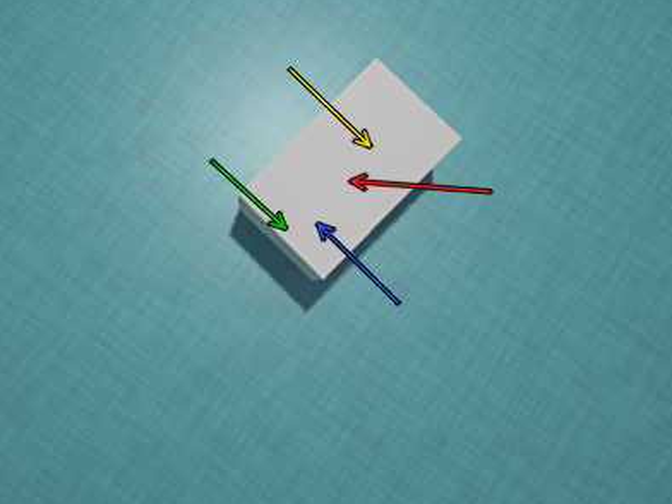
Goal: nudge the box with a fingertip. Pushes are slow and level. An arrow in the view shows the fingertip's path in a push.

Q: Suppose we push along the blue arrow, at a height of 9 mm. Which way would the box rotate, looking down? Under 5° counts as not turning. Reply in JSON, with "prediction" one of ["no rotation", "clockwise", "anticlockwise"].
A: {"prediction": "clockwise"}
